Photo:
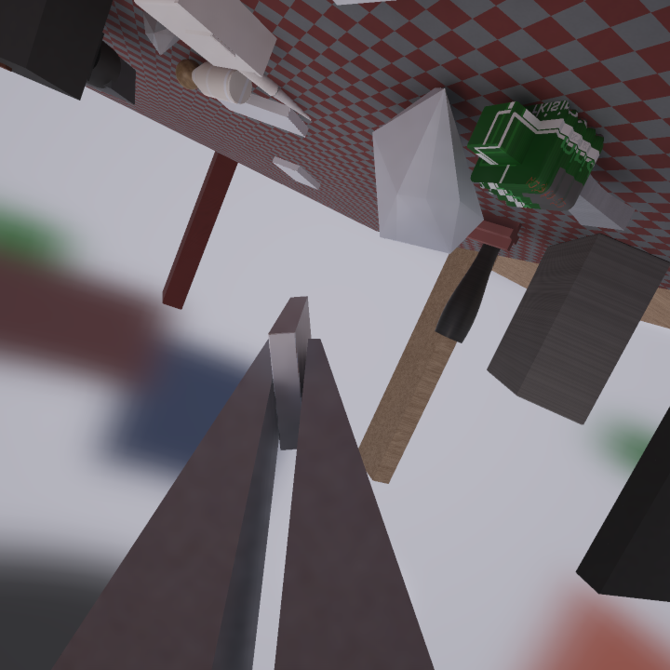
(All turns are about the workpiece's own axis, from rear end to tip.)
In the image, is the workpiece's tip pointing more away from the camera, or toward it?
Away
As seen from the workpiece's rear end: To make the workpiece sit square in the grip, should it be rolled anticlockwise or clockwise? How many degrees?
4 deg clockwise
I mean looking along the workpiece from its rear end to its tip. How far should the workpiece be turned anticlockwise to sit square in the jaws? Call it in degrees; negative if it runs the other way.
-4
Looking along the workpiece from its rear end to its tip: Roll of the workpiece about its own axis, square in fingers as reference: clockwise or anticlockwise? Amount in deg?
4 deg anticlockwise
